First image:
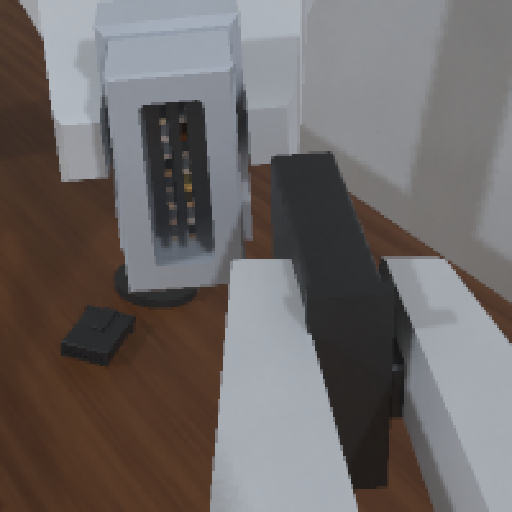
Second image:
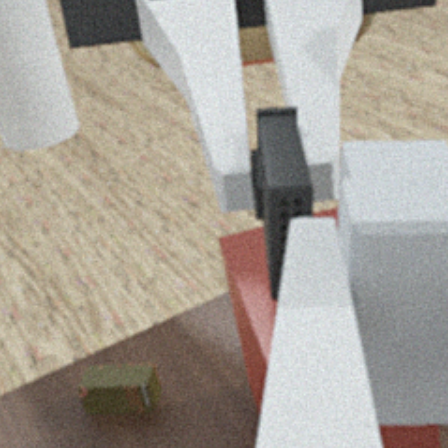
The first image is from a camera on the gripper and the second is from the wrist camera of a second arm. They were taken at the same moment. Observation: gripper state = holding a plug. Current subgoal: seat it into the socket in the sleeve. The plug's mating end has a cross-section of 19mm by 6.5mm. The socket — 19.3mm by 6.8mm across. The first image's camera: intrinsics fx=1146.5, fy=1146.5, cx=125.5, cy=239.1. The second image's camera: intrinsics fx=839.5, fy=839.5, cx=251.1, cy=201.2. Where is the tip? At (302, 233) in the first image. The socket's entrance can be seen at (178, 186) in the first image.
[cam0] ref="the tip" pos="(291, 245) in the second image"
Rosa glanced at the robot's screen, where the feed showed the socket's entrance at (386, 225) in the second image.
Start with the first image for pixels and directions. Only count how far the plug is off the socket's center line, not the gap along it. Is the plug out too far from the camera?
Yes

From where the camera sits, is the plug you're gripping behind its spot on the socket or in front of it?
Behind

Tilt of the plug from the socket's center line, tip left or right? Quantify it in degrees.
left, 1 deg

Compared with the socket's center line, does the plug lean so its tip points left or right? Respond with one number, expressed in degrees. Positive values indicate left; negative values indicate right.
+1

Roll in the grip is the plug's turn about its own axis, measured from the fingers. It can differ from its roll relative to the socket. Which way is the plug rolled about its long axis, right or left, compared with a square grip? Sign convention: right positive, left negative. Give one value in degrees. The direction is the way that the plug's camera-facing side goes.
-4

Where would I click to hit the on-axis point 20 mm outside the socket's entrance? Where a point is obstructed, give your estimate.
(181, 279)

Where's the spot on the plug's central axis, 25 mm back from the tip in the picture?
(342, 372)

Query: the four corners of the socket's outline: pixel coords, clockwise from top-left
(138, 105), (203, 99), (216, 262), (155, 267)

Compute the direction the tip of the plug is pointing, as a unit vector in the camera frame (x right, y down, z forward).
[-0.01, -0.49, 0.87]

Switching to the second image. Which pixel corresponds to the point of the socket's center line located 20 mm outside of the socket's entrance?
(366, 160)

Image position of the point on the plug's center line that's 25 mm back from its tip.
(279, 171)

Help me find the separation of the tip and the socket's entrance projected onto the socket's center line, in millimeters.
3.3 mm

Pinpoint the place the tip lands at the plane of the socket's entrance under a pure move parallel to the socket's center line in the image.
(292, 258)

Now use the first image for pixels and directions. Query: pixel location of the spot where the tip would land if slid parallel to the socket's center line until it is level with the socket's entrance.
(299, 219)
